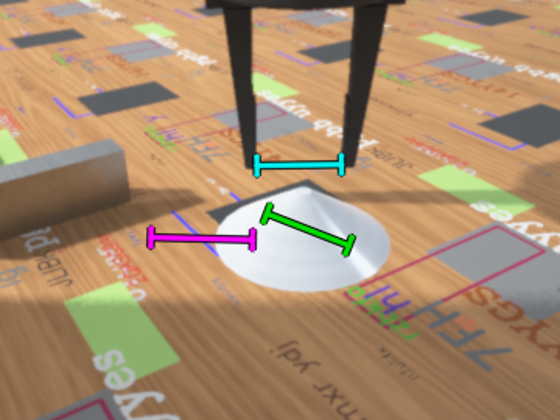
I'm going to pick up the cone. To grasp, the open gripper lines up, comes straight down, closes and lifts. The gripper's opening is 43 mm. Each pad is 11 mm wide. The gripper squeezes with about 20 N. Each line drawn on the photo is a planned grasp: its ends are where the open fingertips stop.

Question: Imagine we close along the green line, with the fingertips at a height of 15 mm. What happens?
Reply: A finger hits the cone on the way in.
